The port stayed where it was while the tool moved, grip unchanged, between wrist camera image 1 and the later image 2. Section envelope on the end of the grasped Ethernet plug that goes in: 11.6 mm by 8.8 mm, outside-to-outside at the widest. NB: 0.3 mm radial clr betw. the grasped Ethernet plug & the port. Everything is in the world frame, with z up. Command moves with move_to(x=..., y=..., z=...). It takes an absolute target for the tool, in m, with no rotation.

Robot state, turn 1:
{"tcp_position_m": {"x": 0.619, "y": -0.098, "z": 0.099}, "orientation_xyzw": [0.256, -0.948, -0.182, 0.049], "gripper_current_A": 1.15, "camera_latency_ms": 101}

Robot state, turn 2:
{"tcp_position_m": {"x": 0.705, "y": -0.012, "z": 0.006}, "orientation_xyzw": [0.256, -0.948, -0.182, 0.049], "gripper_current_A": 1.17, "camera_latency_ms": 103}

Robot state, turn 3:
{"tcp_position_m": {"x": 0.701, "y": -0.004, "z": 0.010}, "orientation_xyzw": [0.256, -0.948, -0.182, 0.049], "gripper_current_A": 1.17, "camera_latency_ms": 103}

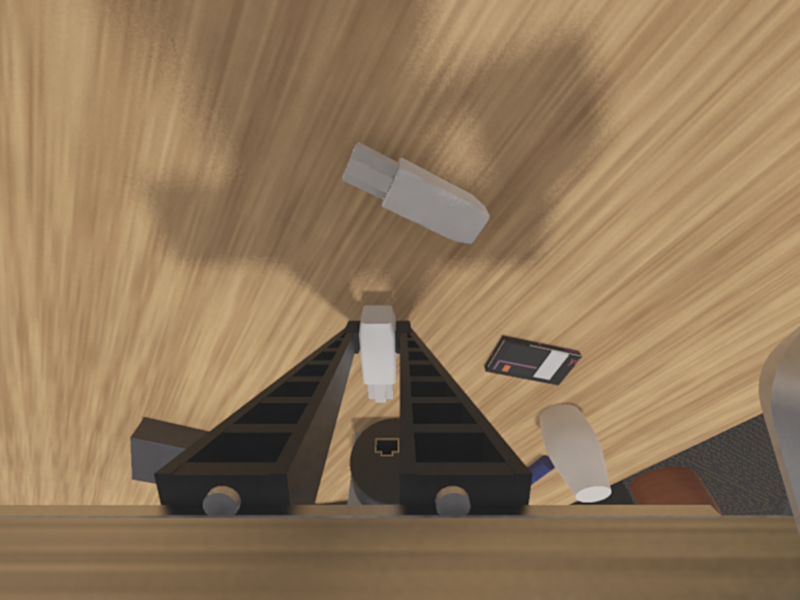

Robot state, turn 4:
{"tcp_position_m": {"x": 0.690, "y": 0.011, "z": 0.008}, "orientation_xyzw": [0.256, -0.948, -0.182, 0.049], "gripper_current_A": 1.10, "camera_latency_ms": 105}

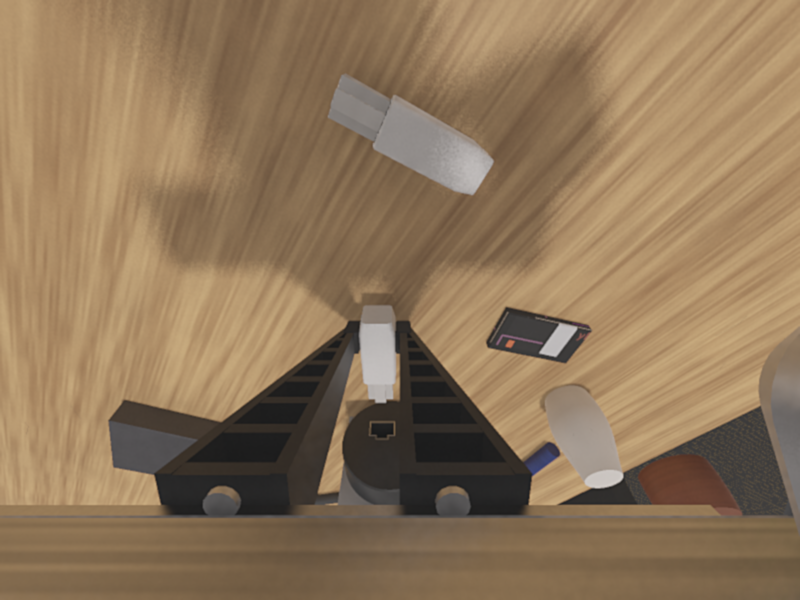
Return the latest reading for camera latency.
105 ms
